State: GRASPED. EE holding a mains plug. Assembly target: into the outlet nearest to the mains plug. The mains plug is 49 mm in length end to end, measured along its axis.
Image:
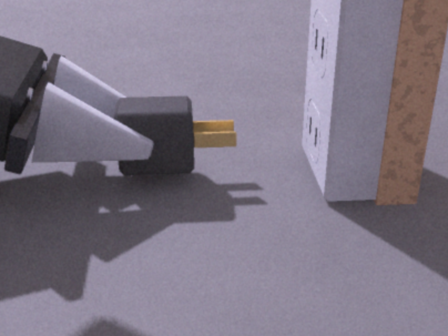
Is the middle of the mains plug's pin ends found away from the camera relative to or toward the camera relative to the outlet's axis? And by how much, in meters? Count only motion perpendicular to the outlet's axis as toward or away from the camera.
Can't tell exactly from this view: probably between 0.0070 m toward and 0.0030 m away. I'd look again from closer, or from another side.

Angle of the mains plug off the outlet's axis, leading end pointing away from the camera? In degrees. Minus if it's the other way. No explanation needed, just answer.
0

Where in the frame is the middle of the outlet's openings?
x=313, y=131

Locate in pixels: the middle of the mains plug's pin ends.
x=235, y=133

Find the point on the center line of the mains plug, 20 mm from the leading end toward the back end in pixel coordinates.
x=188, y=134

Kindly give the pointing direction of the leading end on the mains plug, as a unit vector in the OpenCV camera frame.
[1.00, -0.05, 0.08]

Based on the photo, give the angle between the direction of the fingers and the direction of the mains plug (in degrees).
19

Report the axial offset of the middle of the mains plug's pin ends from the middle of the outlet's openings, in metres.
0.0336

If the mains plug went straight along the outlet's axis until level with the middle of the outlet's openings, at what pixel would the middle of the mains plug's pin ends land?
x=313, y=130

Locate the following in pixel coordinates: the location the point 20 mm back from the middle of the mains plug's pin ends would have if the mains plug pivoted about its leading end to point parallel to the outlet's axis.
x=188, y=134
